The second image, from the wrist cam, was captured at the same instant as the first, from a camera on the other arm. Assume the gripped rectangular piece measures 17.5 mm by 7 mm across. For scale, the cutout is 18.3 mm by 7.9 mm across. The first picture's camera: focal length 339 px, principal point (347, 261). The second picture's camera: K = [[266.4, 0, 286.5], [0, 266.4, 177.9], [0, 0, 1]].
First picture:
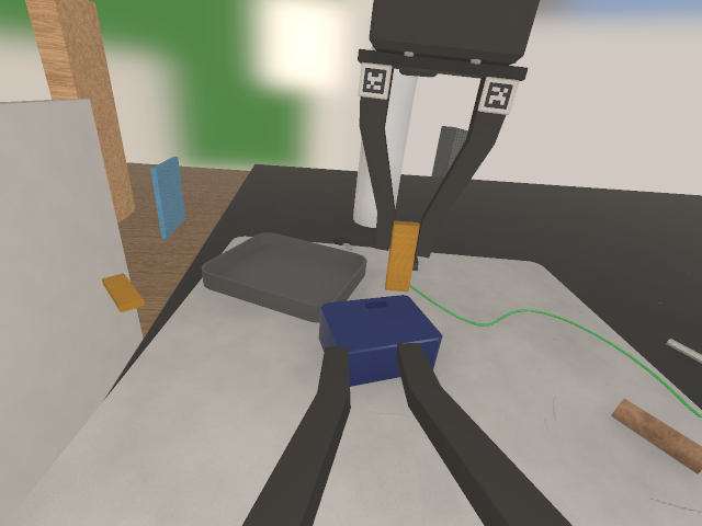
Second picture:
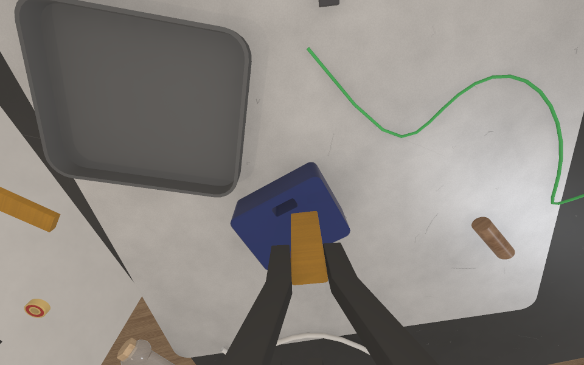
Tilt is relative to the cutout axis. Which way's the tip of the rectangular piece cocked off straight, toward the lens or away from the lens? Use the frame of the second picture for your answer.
Toward
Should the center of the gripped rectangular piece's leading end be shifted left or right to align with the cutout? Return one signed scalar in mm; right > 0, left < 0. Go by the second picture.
-12.8
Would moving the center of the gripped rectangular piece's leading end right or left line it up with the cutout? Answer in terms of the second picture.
Left
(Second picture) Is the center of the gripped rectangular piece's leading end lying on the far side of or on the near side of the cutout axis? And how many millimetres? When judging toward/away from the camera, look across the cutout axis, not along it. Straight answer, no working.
1.4 mm to the near side
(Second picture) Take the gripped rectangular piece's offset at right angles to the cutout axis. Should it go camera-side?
No.
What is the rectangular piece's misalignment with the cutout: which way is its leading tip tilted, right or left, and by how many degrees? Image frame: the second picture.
Right, 1.7 degrees
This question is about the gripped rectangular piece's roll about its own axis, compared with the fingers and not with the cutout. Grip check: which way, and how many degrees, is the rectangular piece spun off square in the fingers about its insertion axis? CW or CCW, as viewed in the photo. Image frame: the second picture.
CCW 6.3°
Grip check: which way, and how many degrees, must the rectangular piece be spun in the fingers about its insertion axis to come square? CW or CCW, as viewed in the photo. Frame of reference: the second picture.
CW 6.3°
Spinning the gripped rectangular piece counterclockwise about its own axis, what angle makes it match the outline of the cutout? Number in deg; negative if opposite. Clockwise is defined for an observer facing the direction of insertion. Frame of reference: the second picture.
22.2
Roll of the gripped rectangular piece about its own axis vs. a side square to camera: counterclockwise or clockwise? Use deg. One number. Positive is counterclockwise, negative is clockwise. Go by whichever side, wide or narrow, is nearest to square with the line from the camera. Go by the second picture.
2.5
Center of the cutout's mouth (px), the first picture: (376, 304)
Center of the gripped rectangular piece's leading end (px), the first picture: (396, 288)
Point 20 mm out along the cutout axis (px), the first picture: (380, 282)
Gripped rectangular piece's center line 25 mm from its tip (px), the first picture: (401, 258)
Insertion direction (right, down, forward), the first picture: [-0.09, 0.89, 0.45]
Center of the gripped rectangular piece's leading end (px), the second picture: (304, 216)
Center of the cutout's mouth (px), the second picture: (284, 207)
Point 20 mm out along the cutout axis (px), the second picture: (284, 223)
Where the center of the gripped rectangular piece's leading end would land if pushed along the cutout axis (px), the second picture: (302, 204)
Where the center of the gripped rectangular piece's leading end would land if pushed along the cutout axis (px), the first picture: (393, 306)
